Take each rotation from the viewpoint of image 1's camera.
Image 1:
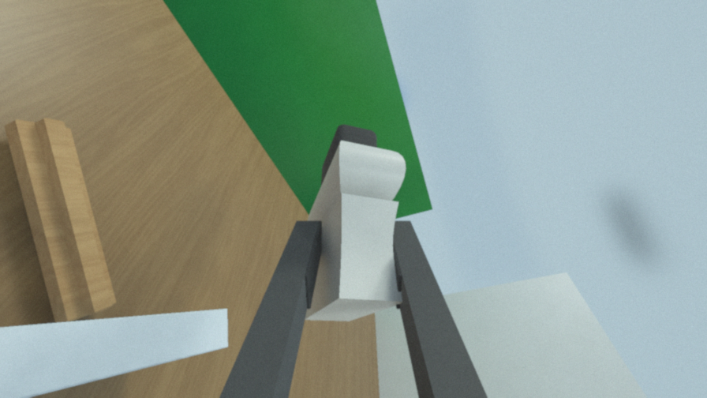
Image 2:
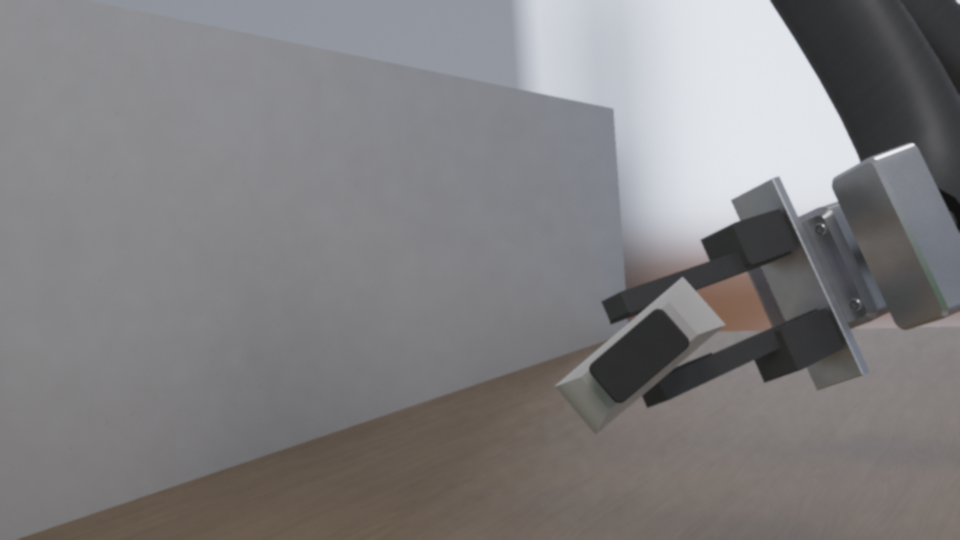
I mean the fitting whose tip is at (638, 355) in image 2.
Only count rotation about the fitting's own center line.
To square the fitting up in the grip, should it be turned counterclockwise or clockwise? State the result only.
Counterclockwise
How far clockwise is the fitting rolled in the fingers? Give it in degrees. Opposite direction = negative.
18
